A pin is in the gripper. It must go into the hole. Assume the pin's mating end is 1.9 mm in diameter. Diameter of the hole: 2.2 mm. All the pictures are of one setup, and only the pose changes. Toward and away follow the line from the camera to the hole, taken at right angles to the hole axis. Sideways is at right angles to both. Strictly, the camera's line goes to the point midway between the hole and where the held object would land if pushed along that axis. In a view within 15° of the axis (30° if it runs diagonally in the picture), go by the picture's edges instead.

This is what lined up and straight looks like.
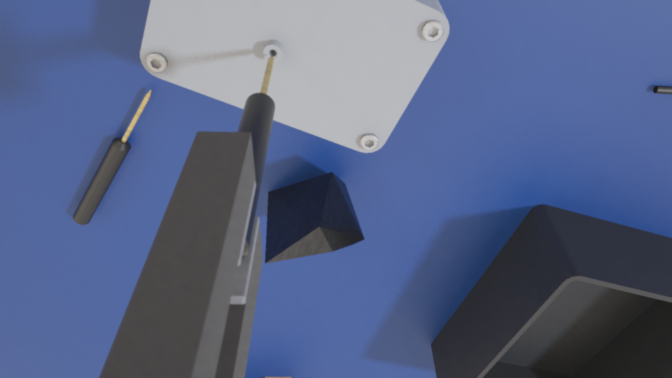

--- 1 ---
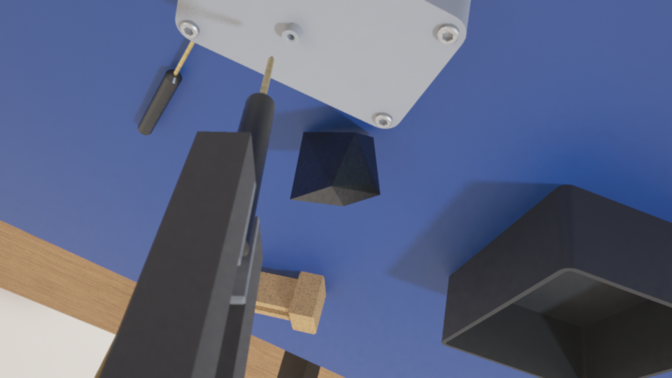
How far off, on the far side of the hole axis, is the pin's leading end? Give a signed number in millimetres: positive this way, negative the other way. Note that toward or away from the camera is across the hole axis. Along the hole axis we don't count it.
-0.7
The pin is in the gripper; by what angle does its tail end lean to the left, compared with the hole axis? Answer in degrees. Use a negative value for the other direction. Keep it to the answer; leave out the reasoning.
-5
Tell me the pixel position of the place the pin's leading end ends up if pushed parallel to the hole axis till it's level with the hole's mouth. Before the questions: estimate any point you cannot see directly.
[283, 32]

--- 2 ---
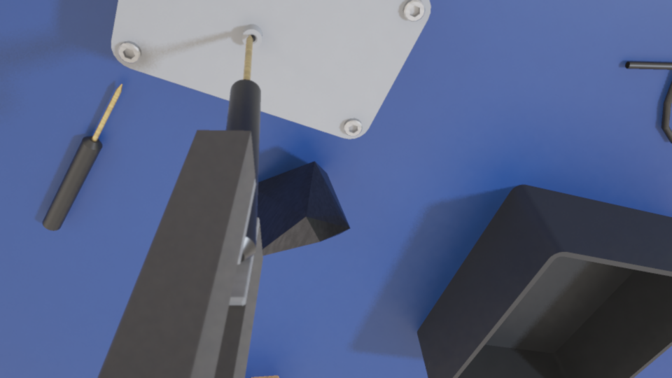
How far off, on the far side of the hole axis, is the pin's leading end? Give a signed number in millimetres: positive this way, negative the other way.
-1.1
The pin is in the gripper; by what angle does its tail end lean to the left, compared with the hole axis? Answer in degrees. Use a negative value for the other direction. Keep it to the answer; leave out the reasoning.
-1
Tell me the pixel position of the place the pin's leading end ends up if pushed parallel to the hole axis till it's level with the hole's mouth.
[250, 34]

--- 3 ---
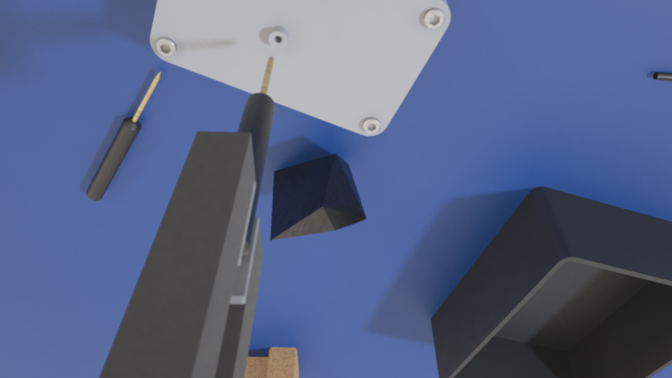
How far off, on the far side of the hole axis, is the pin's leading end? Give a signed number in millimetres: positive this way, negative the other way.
+1.2
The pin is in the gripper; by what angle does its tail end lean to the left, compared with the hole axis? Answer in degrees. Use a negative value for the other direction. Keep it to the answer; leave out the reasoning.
0
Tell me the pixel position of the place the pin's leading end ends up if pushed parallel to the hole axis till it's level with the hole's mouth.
[275, 42]

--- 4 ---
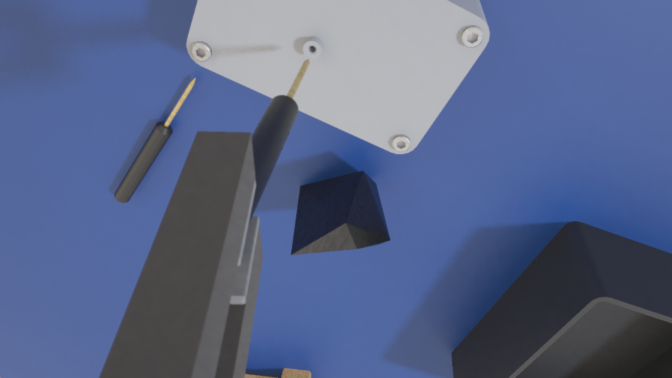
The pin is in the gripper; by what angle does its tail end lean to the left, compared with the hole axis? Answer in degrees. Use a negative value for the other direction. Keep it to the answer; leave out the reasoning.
+3
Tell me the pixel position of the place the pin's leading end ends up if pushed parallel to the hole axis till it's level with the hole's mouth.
[311, 49]

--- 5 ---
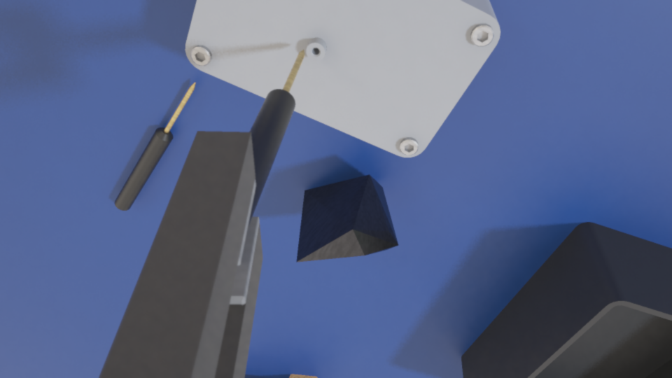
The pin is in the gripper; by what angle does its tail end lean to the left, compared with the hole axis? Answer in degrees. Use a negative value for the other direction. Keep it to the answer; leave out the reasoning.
+2
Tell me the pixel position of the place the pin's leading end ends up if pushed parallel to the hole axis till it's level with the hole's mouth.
[304, 48]

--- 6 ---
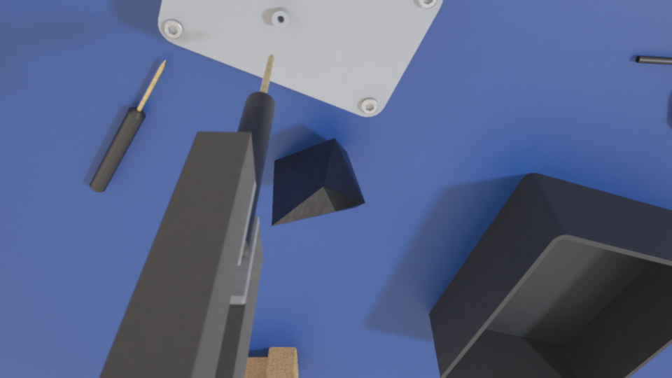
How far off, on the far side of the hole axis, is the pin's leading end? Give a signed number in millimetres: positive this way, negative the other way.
+2.8
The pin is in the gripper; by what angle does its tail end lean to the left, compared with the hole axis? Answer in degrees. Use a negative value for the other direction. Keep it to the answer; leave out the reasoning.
0
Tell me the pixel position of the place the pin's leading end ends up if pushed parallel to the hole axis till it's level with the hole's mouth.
[278, 27]

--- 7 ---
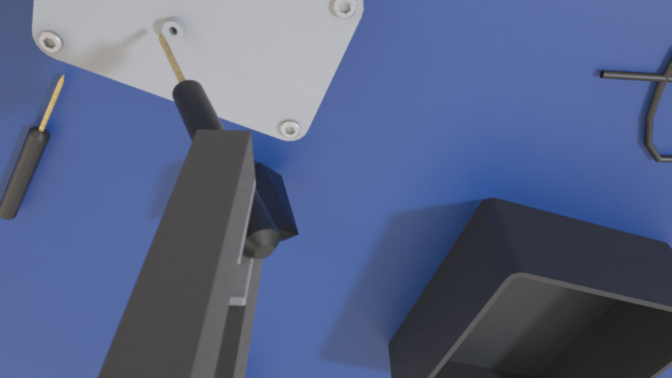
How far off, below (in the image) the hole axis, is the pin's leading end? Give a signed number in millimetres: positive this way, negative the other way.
+0.1
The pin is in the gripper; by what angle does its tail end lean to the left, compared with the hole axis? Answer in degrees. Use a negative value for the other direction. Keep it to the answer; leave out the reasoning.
-26
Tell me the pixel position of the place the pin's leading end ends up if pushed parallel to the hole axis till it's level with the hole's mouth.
[161, 31]
